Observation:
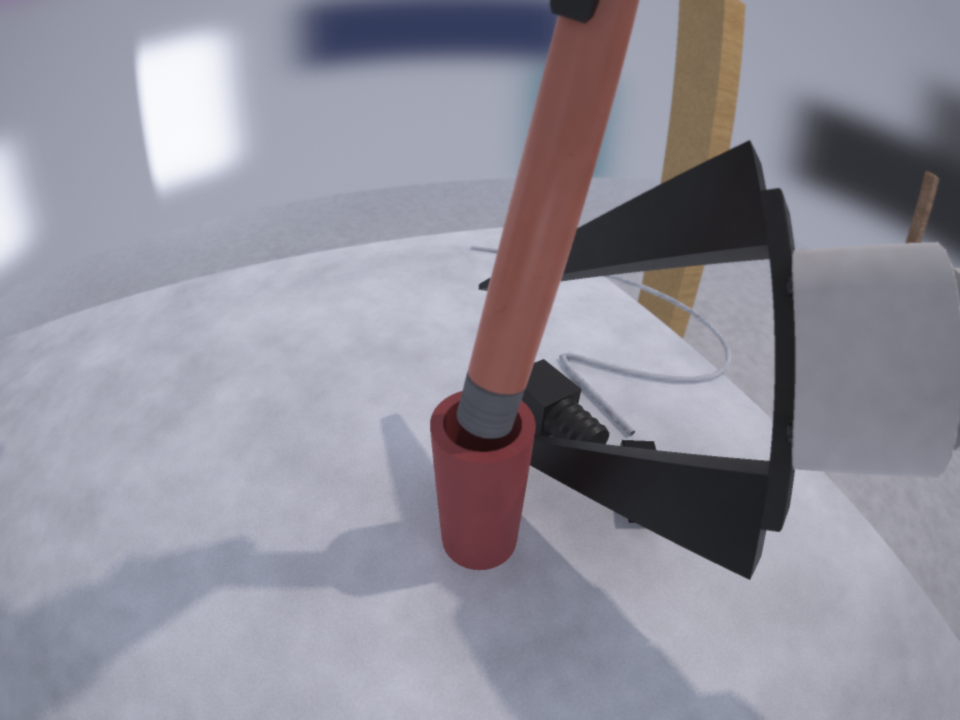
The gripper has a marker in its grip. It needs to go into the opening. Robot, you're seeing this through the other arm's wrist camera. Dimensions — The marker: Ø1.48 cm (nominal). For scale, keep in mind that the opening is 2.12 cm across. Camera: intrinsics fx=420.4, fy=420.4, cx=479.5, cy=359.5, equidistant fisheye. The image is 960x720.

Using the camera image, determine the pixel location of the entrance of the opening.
(482, 422)

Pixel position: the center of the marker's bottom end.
(483, 422)

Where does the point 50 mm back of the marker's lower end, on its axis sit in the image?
(538, 233)

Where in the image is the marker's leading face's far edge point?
(483, 407)

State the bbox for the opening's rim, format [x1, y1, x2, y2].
[443, 396, 522, 451]

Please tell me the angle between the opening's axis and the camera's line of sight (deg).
45°

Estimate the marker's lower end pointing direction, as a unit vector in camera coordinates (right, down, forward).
[-0.22, 0.85, 0.48]

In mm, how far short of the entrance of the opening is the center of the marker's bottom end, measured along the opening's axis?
2 mm

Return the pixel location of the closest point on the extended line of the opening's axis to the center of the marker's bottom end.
(482, 415)

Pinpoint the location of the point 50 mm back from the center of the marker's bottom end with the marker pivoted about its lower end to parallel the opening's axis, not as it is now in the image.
(489, 235)

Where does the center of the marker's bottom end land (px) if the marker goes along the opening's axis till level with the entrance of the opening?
(483, 428)

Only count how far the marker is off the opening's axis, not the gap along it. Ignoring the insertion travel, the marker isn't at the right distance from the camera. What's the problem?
It's too close to the camera.

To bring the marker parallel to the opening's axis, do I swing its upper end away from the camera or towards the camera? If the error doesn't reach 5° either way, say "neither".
Towards

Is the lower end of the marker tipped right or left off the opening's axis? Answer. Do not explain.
Left
